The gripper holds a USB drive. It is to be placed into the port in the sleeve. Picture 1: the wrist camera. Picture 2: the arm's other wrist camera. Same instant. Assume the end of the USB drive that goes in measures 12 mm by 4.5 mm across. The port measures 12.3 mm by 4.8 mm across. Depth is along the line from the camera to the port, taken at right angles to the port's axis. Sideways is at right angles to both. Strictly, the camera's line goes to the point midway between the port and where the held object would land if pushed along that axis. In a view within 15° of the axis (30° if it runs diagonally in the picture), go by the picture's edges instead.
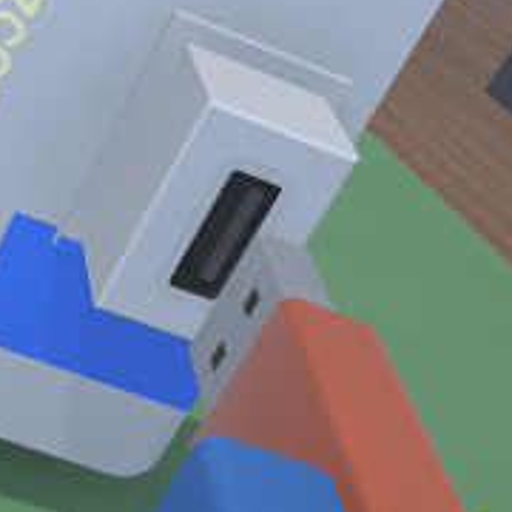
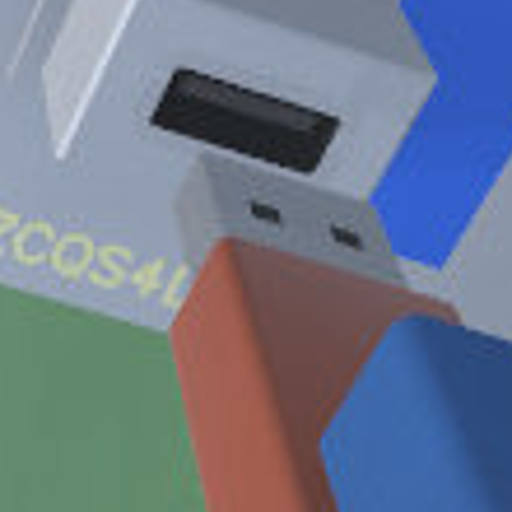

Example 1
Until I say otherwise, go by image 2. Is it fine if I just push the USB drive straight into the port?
Yes. It's lined up and straight, so slide it straight in.
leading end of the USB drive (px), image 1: [246, 299]
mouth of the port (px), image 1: [224, 236]
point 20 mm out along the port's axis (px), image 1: [271, 369]
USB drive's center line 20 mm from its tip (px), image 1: [303, 456]
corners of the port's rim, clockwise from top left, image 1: [233, 168], [283, 187], [214, 301], [166, 284]
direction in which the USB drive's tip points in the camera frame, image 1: [-0.01, -0.50, 0.87]
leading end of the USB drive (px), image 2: [272, 204]
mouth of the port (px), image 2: [245, 121]
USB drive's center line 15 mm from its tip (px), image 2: [321, 349]
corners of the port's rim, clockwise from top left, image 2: [176, 64], [343, 119], [312, 176], [147, 123]
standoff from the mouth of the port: 10.4 mm
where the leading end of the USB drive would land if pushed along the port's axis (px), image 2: [244, 122]
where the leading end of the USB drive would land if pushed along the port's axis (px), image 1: [223, 236]
